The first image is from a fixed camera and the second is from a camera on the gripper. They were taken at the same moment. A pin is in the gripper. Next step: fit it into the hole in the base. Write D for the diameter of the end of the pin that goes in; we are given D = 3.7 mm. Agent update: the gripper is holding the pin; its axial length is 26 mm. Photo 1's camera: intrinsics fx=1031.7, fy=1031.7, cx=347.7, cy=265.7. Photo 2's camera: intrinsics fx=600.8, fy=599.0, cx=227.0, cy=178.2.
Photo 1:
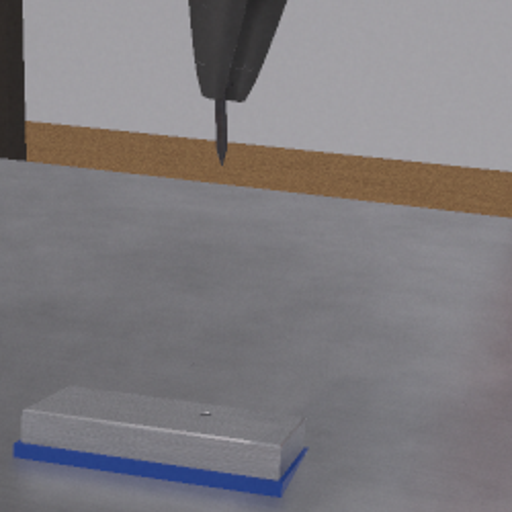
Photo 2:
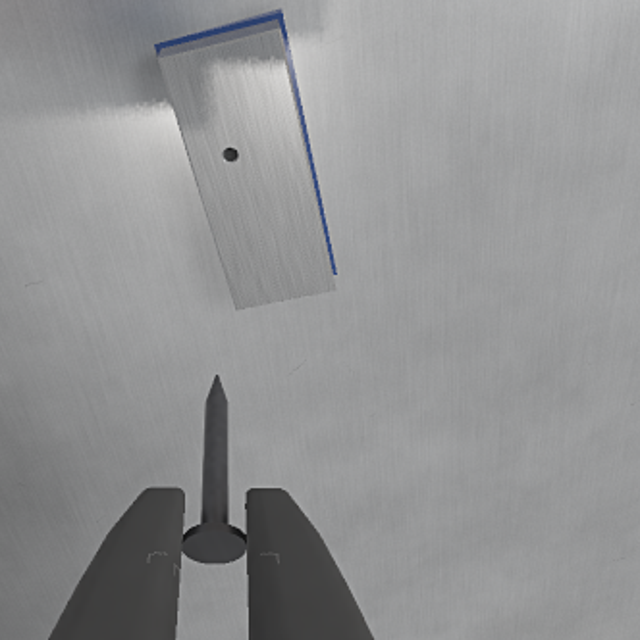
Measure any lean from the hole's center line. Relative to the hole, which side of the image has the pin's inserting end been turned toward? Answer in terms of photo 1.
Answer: Right
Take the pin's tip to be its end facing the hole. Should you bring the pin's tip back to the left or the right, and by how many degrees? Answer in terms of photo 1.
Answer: The left, 5°
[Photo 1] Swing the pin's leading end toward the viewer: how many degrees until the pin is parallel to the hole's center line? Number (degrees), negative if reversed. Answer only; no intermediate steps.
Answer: -3
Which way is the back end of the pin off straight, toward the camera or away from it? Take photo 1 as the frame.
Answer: Away from the camera, by 3°.
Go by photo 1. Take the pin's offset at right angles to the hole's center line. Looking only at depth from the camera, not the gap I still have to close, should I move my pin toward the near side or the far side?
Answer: Toward the near side.
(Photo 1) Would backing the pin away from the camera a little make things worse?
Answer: Yes
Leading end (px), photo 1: (222, 166)
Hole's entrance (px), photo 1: (205, 413)
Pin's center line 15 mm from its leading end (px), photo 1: (221, 119)
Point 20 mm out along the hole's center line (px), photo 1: (209, 355)
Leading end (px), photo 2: (217, 375)
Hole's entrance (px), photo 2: (230, 155)
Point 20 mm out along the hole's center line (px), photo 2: (230, 188)
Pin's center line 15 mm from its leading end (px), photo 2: (215, 462)
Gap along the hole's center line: 82.2 mm
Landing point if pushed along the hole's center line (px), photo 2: (221, 159)
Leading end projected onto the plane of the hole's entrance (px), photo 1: (206, 411)
